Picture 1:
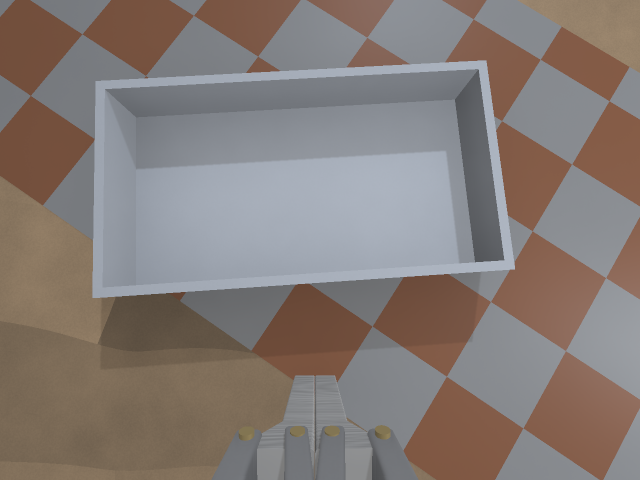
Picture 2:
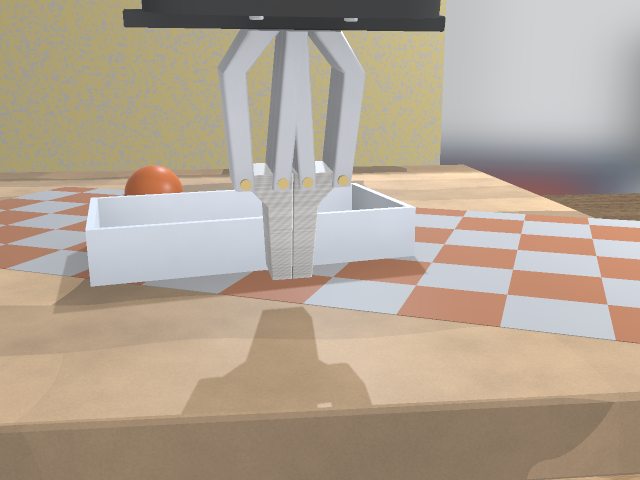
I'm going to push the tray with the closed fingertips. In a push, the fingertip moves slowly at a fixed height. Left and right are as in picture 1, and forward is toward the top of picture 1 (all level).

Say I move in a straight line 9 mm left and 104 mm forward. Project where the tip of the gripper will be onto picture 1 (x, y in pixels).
(296, 163)

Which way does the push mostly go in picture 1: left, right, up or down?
up

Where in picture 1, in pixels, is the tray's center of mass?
(301, 185)

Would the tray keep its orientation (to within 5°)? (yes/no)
yes

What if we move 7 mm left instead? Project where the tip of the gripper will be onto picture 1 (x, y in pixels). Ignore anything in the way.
(298, 396)
